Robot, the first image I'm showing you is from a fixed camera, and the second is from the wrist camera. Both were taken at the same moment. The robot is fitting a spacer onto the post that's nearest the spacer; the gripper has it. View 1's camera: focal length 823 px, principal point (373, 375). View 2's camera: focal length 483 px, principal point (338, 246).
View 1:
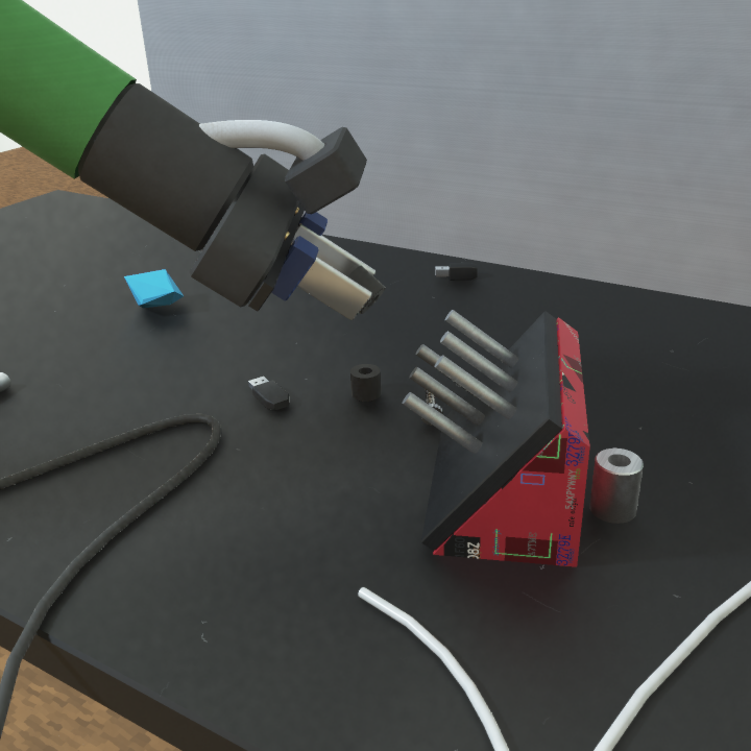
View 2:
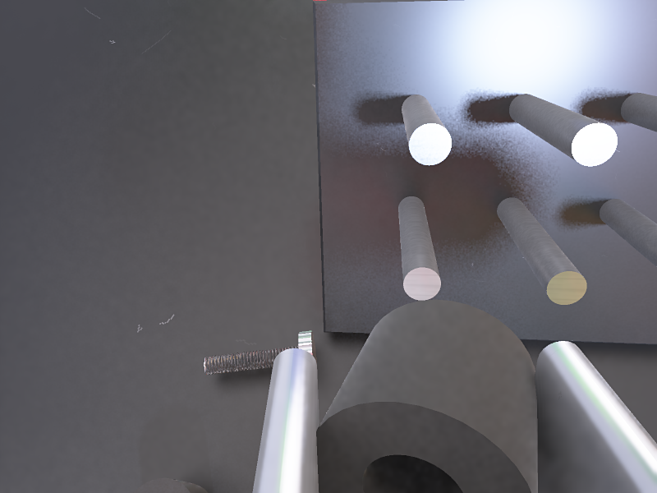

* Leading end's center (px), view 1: (373, 300)
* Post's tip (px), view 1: (419, 349)
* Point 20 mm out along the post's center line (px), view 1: (391, 329)
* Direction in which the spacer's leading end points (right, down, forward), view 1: [0.73, 0.68, -0.07]
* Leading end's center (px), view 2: (445, 373)
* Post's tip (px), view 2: (422, 284)
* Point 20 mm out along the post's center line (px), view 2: (430, 342)
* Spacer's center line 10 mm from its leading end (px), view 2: (430, 432)
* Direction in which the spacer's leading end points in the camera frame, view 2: [0.35, -0.37, 0.86]
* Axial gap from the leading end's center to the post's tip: 37.9 mm
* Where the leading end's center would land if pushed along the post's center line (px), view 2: (423, 248)
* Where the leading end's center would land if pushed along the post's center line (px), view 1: (427, 339)
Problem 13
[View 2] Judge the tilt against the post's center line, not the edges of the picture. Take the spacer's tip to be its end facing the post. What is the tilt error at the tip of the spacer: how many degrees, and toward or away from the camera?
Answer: 3° away from the camera
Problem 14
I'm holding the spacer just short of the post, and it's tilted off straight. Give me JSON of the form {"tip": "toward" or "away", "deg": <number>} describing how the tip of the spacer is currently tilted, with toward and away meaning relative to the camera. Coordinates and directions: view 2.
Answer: {"tip": "away", "deg": 3}
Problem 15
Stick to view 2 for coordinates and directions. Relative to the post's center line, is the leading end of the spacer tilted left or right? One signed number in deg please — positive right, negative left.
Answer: +15
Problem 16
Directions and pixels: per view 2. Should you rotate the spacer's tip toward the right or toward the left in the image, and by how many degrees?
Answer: Toward the left, 15°
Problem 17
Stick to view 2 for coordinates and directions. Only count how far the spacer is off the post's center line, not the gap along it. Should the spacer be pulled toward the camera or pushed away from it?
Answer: pushed
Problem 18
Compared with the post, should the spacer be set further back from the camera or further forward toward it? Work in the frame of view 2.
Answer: Further back
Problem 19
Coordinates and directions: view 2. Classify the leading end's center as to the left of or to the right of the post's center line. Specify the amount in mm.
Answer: 1.4 mm right
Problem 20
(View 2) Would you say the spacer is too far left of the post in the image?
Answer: No
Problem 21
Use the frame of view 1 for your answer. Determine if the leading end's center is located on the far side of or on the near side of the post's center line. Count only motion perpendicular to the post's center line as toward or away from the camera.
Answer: Near side
